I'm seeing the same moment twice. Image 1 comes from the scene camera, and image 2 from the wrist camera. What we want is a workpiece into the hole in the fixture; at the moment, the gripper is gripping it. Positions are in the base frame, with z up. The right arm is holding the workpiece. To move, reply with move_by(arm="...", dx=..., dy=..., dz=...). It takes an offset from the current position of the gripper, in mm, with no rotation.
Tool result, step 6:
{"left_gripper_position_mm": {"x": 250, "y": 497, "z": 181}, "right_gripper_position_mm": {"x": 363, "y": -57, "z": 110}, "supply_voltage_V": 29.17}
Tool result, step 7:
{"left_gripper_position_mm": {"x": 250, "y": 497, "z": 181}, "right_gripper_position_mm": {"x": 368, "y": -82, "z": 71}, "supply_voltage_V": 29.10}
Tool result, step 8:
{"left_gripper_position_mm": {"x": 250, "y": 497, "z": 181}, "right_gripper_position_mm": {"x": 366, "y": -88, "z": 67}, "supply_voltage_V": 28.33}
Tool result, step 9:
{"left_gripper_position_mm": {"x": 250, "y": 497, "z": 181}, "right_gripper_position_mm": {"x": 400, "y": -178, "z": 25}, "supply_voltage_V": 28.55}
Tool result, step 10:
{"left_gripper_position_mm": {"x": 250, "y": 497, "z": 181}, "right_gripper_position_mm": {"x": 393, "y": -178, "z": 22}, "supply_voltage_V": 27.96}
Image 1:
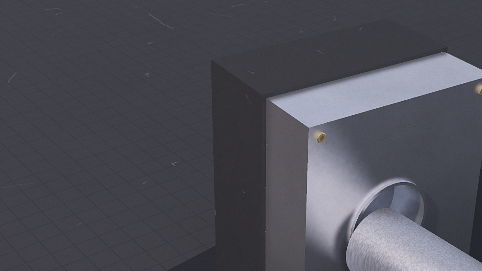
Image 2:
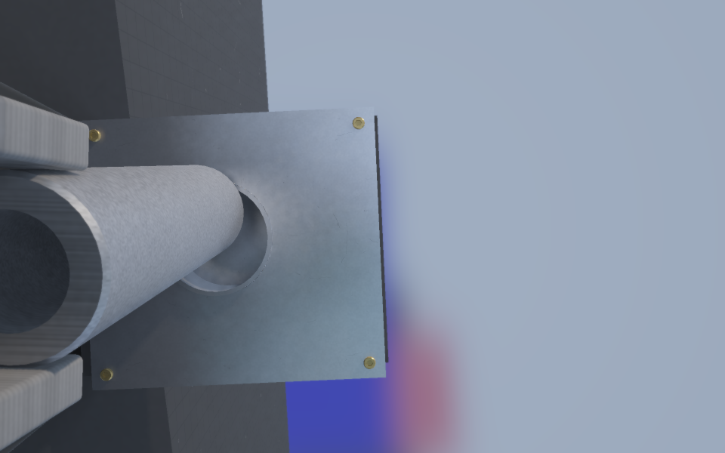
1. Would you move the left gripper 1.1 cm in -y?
move_by(arm="left", dx=0, dy=-11, dz=0)
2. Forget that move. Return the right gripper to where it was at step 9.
move_by(arm="right", dx=7, dy=0, dz=3)
